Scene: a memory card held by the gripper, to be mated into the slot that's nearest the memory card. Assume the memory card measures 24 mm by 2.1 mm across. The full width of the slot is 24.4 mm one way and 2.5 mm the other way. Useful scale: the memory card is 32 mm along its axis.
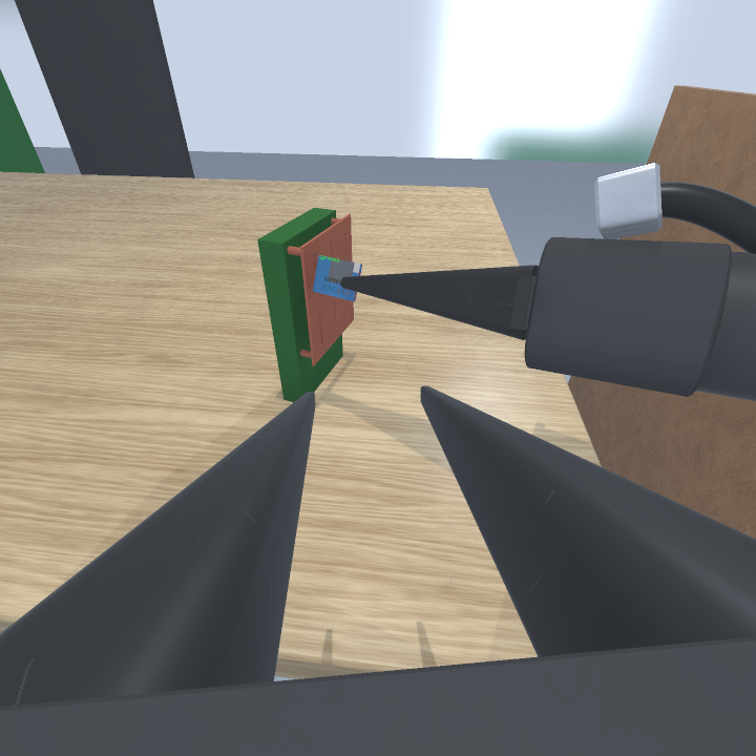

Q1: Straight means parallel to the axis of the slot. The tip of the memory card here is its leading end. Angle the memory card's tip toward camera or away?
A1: toward
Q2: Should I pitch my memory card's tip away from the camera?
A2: No.
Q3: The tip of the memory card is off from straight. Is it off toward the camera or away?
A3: away
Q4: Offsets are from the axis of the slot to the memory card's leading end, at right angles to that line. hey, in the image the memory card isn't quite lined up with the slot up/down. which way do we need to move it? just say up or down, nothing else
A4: up
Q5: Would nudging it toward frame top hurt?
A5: No
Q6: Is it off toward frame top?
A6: No
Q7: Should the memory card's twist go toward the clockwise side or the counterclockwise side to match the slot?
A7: counterclockwise
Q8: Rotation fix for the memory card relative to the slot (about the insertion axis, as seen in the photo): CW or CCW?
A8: CCW
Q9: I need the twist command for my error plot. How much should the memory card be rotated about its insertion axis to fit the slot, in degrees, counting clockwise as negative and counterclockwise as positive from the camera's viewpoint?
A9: 25°
